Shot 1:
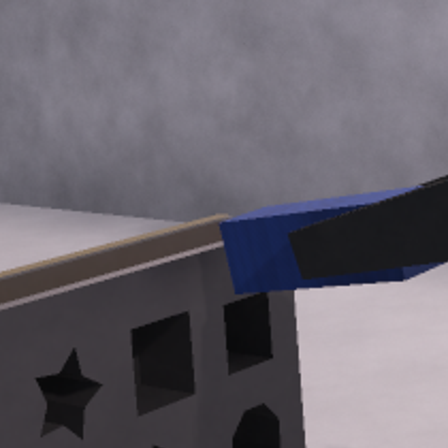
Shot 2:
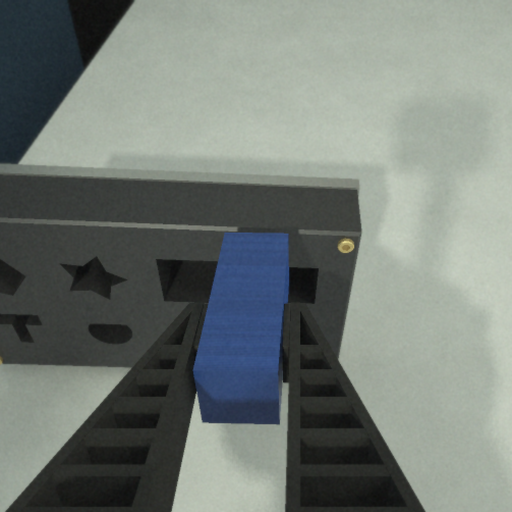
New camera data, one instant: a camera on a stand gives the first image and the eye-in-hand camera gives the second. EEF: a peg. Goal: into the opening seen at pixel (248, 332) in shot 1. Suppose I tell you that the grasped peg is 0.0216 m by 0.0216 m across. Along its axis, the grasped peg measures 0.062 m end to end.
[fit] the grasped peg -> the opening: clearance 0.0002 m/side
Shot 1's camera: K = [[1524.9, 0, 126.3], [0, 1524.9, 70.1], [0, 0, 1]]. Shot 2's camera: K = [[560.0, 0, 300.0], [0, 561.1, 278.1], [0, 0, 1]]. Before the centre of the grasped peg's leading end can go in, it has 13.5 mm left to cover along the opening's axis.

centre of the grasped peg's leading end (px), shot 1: [250, 249]
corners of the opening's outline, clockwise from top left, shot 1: [223, 305], [267, 290], [272, 358], [228, 375]
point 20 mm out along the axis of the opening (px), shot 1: [299, 339]
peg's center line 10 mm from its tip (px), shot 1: [275, 247]
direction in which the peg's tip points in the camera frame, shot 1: [-0.68, 0.16, 0.72]
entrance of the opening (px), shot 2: [289, 285]
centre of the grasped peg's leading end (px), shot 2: [257, 258]
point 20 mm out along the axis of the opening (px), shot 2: [289, 325]
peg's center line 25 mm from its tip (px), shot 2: [251, 305]
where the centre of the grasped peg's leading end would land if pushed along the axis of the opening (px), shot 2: [259, 231]
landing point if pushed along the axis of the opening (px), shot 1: [216, 246]
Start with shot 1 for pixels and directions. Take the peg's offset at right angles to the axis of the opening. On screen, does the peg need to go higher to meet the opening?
No
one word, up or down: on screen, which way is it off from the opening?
up
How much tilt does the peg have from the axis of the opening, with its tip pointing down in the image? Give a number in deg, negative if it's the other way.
8
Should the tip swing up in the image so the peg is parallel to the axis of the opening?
yes
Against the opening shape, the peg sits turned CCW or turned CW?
CCW
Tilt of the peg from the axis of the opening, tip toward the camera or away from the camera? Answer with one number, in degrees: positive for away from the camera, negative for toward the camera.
4
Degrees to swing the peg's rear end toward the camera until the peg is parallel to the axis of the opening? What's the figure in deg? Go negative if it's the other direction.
-4
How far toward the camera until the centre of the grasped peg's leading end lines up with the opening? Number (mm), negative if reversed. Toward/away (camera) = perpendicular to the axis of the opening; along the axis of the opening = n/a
-19.7
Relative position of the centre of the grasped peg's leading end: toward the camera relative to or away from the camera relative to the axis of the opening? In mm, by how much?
19.7 mm toward
